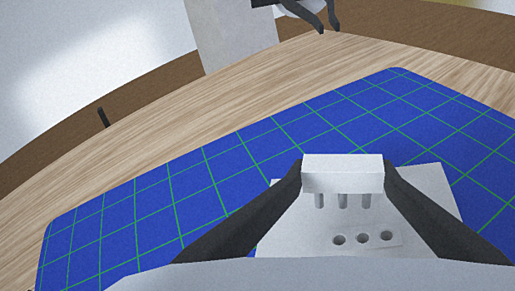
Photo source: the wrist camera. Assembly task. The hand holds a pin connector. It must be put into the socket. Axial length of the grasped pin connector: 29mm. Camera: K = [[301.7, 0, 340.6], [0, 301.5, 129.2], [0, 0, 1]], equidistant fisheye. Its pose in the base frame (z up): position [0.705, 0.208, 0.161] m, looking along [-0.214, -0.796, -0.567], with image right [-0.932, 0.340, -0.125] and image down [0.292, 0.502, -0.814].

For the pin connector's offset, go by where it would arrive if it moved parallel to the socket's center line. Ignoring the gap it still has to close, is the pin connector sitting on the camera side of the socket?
No

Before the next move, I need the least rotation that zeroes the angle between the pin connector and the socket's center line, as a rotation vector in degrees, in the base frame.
[1, 7, 0]
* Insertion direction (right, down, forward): [0.12, 0.81, 0.57]

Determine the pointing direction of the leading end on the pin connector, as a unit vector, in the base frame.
[0.13, -0.02, -0.99]

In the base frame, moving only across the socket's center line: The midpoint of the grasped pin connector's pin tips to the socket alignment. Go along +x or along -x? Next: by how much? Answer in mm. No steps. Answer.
-x, 3.7 mm
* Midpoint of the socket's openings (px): (362, 237)

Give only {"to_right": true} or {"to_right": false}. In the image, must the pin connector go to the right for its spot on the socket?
{"to_right": true}

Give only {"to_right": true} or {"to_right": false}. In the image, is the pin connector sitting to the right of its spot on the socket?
{"to_right": false}
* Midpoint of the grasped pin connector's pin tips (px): (342, 205)

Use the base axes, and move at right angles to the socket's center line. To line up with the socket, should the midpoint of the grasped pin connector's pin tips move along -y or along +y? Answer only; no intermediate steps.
+y
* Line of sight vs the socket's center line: 35°

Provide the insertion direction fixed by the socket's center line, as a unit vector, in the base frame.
[0.00, 0.00, -1.00]

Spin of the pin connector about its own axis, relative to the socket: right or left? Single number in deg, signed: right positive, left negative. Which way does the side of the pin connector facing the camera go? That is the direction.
-1
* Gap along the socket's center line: 10.0 mm
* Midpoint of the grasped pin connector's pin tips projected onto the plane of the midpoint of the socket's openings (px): (344, 217)
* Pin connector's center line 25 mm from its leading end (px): (342, 169)

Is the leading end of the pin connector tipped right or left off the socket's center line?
Left
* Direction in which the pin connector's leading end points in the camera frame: [0.00, 0.84, 0.55]
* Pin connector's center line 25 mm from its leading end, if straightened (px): (336, 170)
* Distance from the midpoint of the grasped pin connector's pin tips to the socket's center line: 16.5 mm
